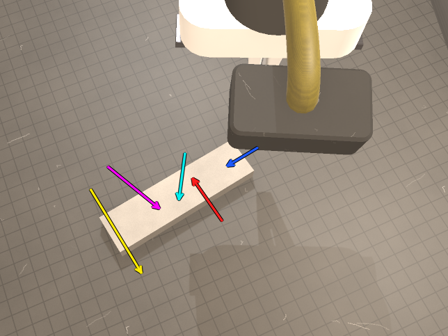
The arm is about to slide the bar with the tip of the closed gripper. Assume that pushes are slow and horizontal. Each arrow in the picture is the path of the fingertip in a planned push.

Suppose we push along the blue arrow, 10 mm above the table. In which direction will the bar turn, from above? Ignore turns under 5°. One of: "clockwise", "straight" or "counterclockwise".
straight
